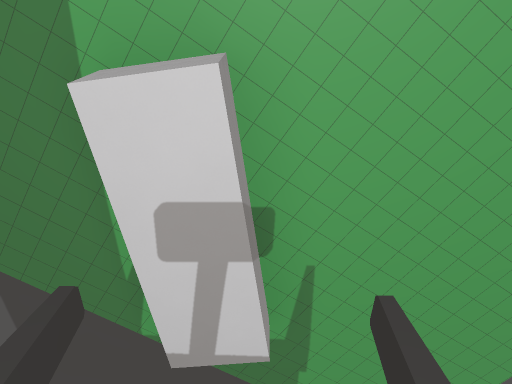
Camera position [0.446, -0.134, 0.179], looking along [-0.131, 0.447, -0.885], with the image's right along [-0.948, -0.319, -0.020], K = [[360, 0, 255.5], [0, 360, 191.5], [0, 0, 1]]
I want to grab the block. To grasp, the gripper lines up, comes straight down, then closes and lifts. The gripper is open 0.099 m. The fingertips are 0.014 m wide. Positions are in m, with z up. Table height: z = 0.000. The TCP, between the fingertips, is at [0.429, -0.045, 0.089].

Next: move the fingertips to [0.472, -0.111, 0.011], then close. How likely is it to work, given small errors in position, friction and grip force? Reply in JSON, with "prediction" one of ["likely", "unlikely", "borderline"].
{"prediction": "unlikely"}

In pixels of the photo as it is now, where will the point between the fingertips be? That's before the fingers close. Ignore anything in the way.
[190, 40]

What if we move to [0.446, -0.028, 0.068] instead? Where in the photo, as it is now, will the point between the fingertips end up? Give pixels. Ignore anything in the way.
[178, 282]

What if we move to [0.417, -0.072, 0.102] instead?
[289, 281]

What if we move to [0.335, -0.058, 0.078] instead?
[471, 320]

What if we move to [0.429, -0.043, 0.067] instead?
[230, 265]
